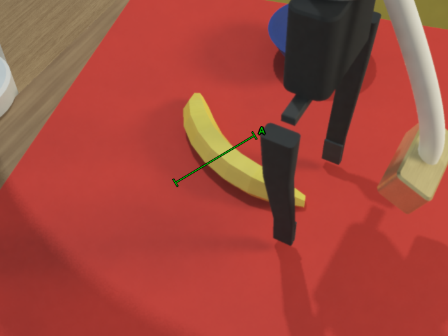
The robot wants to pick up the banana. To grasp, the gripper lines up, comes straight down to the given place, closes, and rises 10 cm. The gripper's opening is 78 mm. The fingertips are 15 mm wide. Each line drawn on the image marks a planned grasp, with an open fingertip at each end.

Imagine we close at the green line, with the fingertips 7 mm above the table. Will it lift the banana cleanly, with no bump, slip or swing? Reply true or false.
true
